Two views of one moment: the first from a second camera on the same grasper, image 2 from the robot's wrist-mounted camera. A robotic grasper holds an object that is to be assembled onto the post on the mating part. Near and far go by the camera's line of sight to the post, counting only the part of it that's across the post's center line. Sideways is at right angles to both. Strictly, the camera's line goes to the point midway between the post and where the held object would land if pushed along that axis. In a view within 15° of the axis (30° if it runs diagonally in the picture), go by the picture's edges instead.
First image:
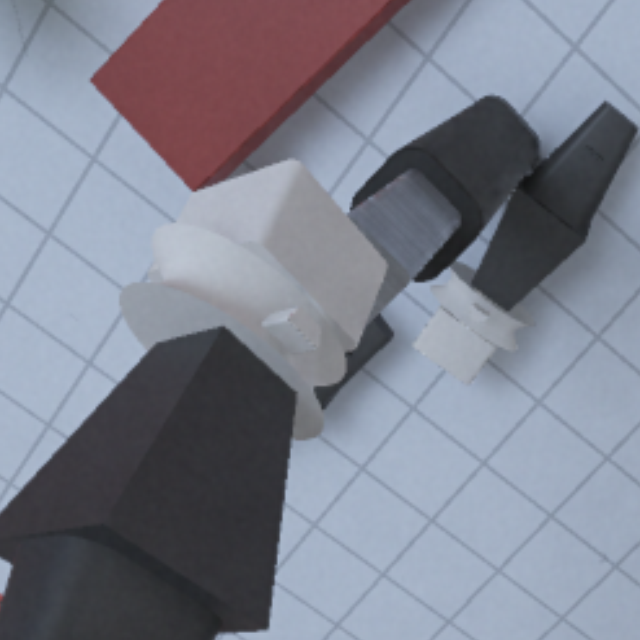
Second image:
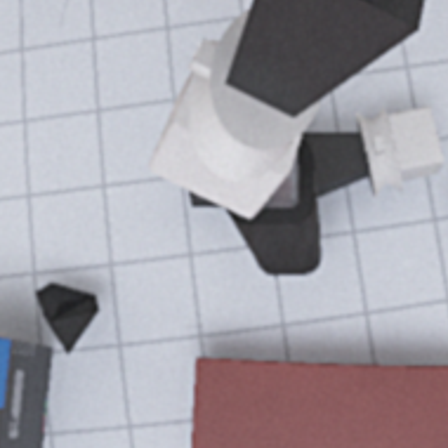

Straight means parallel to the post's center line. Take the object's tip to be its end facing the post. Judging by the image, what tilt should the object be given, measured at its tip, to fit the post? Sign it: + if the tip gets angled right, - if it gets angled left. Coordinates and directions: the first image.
-7.6°
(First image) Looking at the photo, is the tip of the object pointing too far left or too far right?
It's pointing too far right.
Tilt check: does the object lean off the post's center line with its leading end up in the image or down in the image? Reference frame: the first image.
up
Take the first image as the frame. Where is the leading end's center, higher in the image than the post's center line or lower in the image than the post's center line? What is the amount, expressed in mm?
10.2 mm higher
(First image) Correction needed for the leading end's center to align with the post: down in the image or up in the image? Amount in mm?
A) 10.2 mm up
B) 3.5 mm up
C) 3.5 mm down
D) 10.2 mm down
D
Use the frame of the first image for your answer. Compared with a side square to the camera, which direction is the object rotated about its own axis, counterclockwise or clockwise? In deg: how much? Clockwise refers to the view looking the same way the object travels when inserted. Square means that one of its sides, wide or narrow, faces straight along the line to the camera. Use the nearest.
32.2° clockwise
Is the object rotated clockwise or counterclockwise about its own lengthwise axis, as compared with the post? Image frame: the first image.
clockwise
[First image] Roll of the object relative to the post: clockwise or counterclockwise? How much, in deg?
19.8° clockwise
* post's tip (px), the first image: (352, 274)
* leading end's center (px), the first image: (291, 231)
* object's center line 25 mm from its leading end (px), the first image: (225, 374)
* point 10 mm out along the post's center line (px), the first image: (333, 292)
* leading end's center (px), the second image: (216, 151)
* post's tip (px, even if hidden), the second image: (253, 127)
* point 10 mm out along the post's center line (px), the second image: (249, 112)
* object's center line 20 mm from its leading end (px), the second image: (260, 86)
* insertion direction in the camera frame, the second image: [0.00, 0.33, 0.95]
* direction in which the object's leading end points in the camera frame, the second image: [-0.43, 0.57, 0.70]
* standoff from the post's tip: 17.1 mm
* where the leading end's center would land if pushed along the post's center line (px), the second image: (227, 174)
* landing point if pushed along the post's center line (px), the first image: (328, 206)
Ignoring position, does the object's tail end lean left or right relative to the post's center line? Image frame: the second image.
right
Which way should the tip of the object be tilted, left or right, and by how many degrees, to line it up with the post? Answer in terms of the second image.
Right, 31.4 degrees
